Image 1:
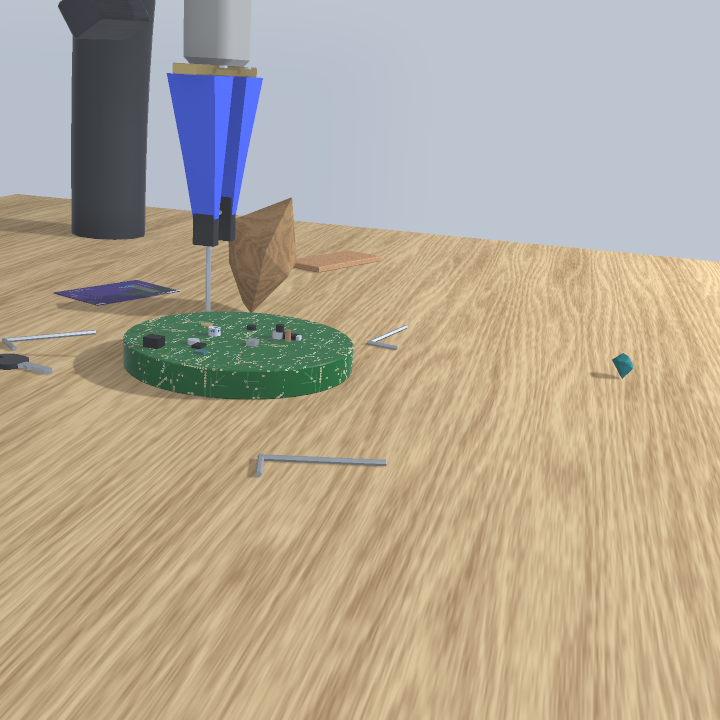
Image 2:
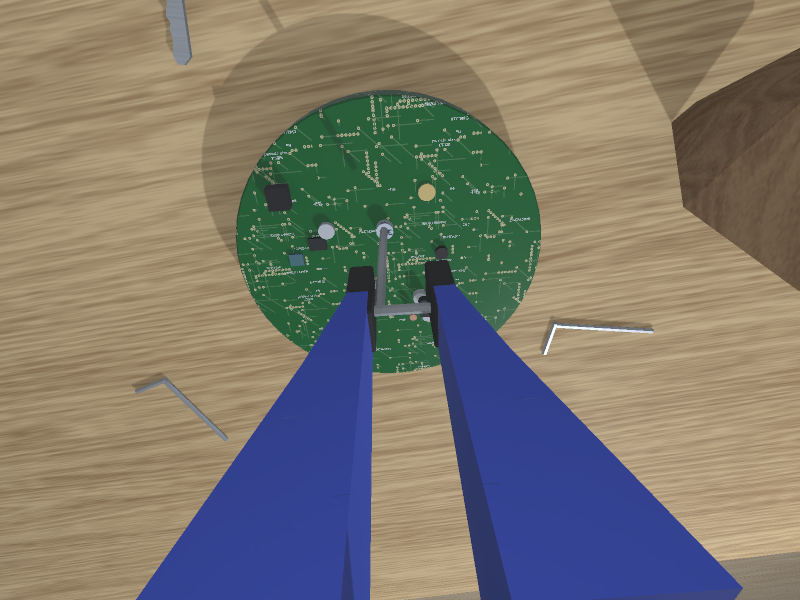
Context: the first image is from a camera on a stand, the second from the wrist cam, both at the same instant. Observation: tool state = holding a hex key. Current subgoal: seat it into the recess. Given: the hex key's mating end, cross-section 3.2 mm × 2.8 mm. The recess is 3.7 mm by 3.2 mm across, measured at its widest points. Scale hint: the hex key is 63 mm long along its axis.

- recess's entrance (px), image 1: (214, 327)
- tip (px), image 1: (207, 311)
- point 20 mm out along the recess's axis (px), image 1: (215, 296)
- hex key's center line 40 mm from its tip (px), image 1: (208, 249)
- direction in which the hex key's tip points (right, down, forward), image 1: [-0.06, 0.95, 0.30]
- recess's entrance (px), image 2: (384, 231)
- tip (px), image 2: (383, 229)
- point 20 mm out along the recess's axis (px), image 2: (385, 251)
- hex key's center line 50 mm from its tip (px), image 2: (380, 290)
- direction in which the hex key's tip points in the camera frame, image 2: [-0.01, -0.54, 0.84]
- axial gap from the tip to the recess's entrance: 9.8 mm
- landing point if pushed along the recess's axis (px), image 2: (383, 221)
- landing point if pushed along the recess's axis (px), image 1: (207, 326)
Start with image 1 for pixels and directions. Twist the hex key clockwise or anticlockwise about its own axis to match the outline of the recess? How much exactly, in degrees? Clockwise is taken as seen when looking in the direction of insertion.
Can't tell exactly from this view: somewhere between 15° clockwise and 20° anticlockwise. I'd look again from closer, or from another side.
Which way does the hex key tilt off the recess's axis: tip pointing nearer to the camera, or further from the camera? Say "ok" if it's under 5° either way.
ok
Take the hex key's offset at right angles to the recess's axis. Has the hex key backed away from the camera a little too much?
Yes
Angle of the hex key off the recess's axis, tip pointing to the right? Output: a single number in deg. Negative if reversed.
1
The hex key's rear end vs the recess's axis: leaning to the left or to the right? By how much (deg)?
left, 1°
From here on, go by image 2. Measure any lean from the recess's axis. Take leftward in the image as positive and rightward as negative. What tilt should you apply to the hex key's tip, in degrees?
2°
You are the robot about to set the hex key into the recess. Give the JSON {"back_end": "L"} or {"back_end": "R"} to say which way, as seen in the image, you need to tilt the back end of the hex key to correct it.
{"back_end": "R"}
